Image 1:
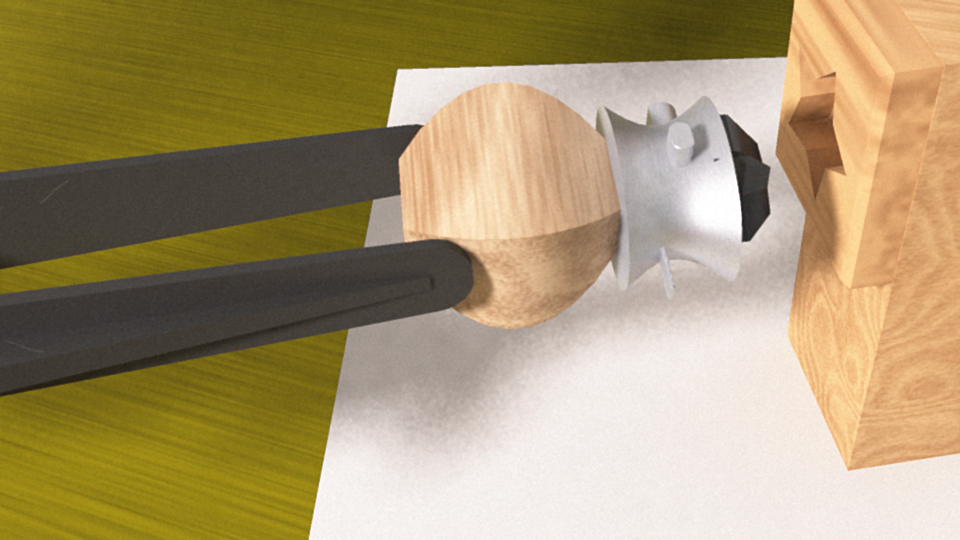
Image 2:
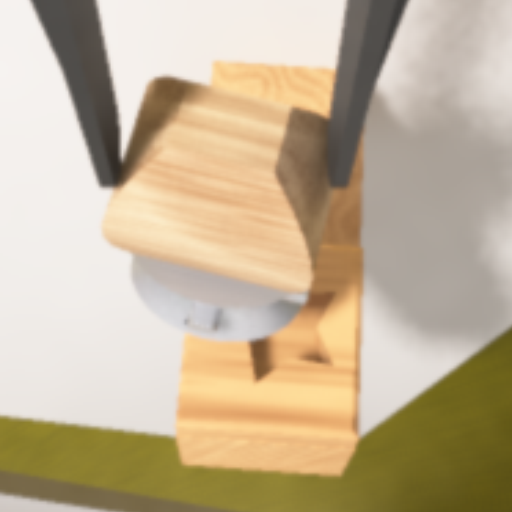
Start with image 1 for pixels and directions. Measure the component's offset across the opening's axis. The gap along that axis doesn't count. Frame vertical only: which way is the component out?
Toward the bottom
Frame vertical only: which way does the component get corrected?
Toward the top
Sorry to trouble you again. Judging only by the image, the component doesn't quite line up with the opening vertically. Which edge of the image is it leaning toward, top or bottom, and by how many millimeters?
Bottom, 10.4 mm
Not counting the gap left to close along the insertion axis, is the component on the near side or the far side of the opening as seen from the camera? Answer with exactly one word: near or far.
near
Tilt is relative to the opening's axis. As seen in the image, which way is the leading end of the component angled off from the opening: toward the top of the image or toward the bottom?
bottom
